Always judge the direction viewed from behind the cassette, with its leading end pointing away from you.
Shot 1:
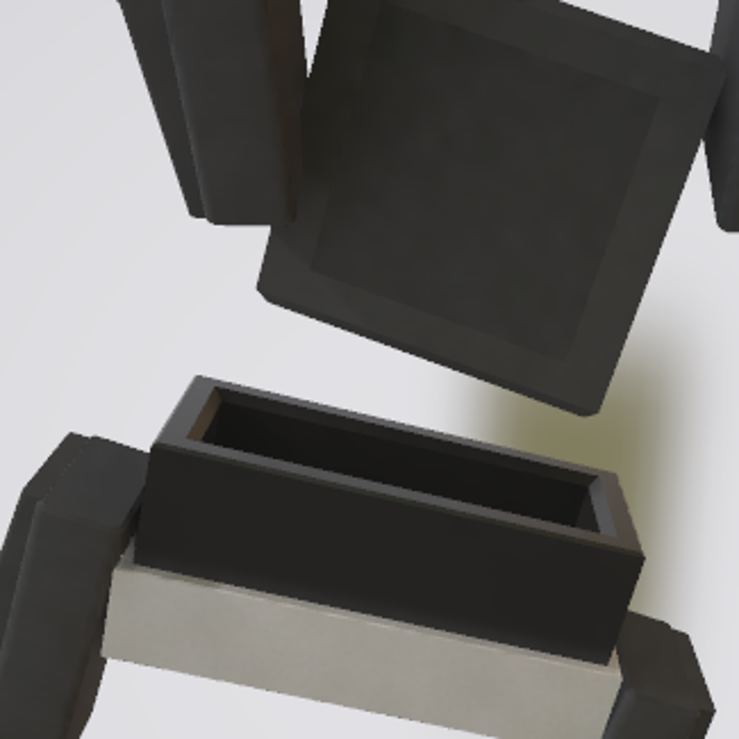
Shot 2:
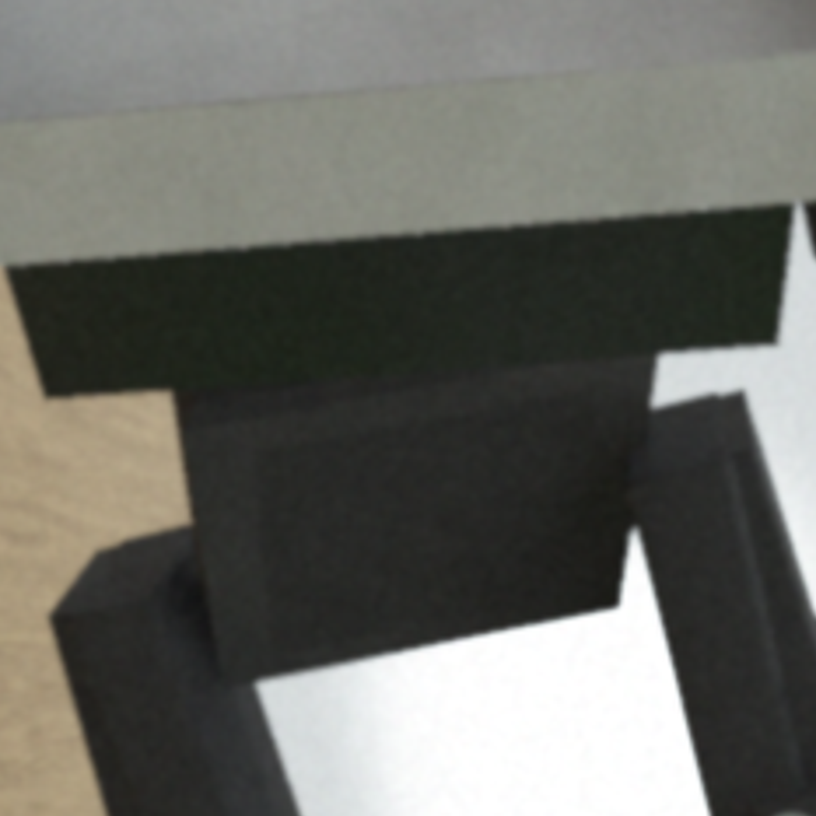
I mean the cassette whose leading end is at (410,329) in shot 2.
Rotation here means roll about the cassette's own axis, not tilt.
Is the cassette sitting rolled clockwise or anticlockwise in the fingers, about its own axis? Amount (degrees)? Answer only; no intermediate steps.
clockwise, 11°
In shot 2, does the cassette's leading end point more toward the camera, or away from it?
toward
